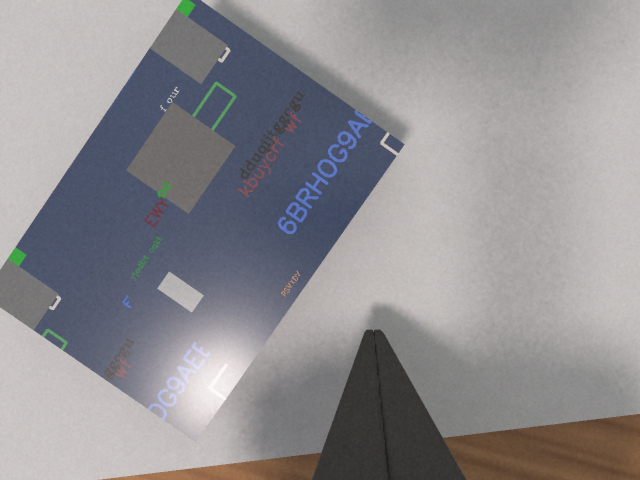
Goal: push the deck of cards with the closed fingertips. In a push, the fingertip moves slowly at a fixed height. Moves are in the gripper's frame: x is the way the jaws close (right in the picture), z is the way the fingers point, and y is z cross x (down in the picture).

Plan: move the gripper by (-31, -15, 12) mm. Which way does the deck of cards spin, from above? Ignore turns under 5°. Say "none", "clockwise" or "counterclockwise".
none

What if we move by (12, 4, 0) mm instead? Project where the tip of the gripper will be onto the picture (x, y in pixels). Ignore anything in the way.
(413, 343)

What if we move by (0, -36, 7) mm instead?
(381, 214)

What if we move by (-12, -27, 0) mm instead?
(329, 262)

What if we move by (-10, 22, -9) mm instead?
(335, 406)
